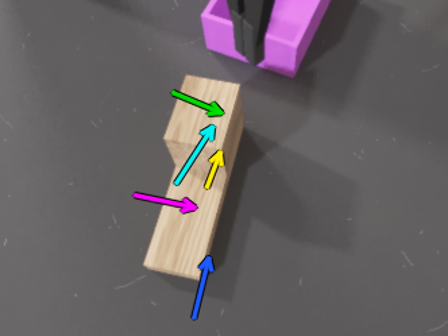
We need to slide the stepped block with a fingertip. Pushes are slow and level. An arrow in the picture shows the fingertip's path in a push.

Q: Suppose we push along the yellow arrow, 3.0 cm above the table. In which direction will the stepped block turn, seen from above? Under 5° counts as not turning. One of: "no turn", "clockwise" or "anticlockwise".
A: anticlockwise
